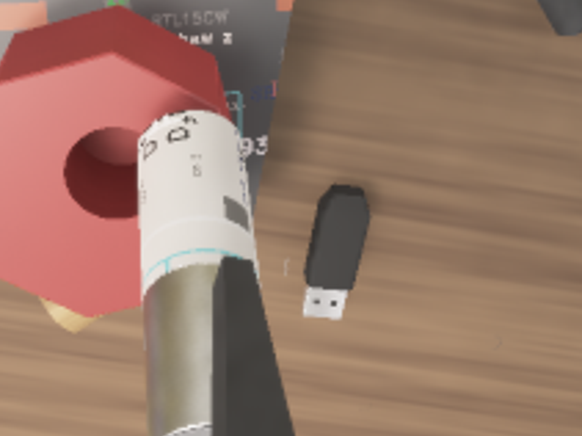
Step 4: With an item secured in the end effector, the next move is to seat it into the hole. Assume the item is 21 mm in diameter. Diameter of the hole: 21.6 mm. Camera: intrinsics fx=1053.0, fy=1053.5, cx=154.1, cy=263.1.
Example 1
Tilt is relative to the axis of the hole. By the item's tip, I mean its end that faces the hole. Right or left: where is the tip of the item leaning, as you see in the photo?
left
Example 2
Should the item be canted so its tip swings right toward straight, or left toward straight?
Right
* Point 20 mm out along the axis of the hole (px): [110, 221]
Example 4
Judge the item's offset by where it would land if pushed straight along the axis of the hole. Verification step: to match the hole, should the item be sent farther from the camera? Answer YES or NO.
YES
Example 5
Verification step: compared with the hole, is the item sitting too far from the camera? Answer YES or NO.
NO
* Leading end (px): [189, 148]
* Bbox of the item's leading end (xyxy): [137, 108, 241, 184]
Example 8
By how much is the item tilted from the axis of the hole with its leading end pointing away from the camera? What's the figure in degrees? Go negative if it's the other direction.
-19
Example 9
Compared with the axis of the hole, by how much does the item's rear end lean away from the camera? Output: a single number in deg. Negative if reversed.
+19
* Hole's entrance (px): [115, 174]
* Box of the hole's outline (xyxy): [63, 126, 167, 219]
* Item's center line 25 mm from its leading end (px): [197, 242]
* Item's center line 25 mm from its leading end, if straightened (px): [192, 207]
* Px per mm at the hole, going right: 4.8
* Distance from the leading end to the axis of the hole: 17 mm
